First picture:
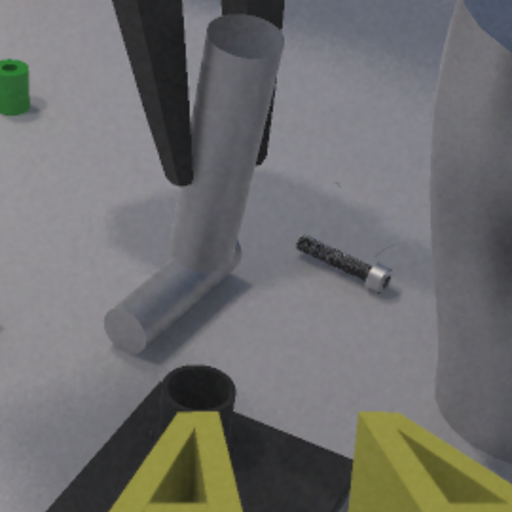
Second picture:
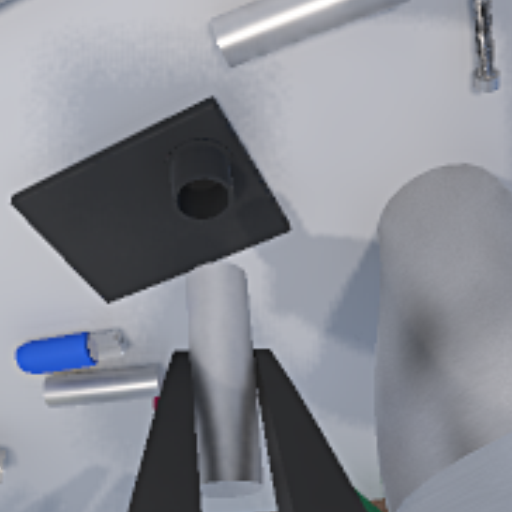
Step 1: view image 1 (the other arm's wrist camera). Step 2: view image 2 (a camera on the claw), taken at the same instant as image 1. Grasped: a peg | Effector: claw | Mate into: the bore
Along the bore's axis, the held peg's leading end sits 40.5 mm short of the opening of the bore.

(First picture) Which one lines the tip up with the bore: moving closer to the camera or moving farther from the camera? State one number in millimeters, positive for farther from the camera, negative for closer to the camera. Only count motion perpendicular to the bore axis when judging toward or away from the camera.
-5.9
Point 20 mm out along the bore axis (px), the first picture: (204, 330)
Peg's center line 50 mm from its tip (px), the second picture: (226, 457)
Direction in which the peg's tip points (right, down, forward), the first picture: [-0.10, 0.59, 0.80]
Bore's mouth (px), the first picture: (198, 388)
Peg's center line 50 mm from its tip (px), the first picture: (238, 70)
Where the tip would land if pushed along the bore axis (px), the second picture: (207, 184)
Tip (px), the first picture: (201, 249)
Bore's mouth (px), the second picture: (202, 199)
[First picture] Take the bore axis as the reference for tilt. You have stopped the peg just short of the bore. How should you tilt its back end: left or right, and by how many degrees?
Left, 5°
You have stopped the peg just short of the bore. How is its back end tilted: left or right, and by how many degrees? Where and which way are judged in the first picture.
Right, 5°
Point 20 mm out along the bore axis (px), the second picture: (206, 243)
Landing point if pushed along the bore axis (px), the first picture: (189, 373)
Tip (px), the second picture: (216, 279)
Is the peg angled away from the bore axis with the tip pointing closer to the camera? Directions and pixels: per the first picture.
No
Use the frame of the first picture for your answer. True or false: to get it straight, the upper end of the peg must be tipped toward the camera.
False
